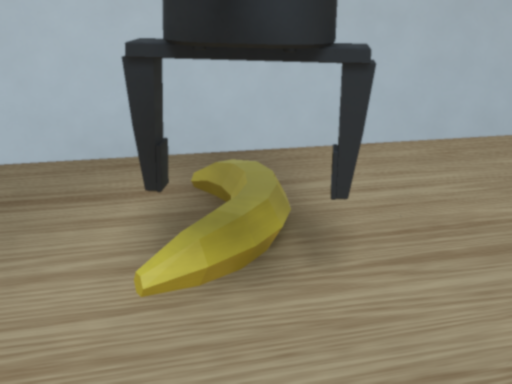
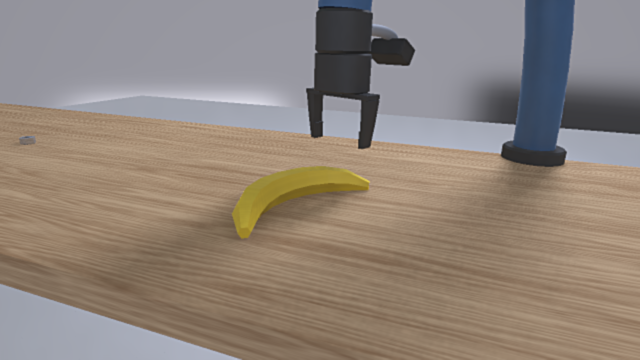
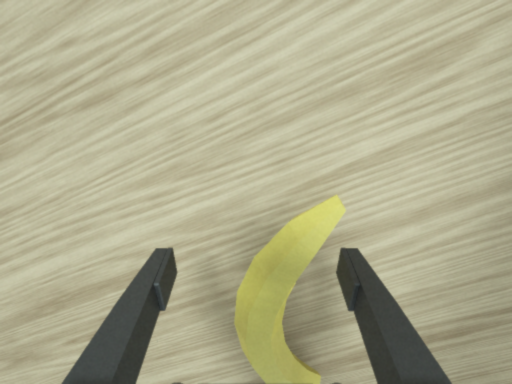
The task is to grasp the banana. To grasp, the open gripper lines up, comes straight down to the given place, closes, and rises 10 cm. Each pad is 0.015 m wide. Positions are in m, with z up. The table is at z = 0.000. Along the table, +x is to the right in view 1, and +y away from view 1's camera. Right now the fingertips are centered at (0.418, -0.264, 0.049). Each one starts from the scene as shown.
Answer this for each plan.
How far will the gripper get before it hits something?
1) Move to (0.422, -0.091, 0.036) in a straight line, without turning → All the way
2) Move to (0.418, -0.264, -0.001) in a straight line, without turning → About 0.032 m
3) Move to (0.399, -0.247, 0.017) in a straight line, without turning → All the way
